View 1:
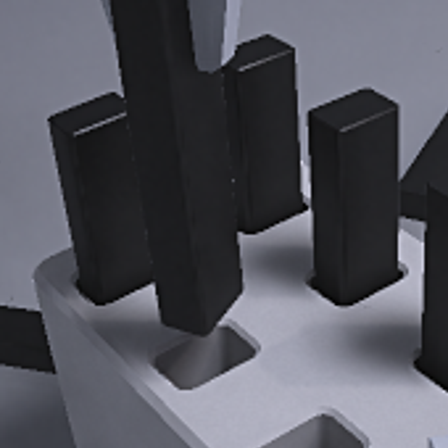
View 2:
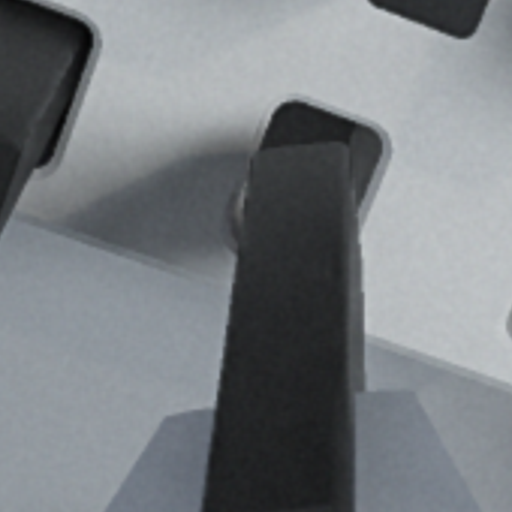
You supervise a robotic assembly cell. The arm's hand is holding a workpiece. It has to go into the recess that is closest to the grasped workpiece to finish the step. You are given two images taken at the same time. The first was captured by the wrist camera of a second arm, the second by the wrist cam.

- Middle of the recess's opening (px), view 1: (204, 352)
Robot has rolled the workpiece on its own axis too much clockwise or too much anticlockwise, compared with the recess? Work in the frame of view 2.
anticlockwise
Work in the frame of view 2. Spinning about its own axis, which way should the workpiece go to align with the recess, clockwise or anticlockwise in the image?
It should go clockwise.
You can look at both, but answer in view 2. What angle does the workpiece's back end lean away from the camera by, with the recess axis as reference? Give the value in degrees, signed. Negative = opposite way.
+1
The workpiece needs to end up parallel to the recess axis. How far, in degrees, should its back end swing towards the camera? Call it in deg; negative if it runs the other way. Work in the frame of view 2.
+1
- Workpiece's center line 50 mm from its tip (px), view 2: (296, 422)
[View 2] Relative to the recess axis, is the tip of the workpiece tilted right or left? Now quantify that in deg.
Left, 1°
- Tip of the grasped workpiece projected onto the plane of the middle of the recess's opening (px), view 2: (310, 181)
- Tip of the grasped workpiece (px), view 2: (307, 214)
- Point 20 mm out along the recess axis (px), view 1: (193, 272)
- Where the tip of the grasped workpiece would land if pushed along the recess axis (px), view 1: (208, 350)
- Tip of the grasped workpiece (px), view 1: (203, 306)
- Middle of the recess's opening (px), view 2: (305, 189)
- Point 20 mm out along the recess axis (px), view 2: (300, 251)
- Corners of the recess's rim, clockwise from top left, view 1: (148, 355), (223, 317), (260, 349), (183, 390)
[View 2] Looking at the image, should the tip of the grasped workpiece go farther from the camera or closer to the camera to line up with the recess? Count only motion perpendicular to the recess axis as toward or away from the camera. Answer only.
Farther
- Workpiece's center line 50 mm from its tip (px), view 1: (172, 77)
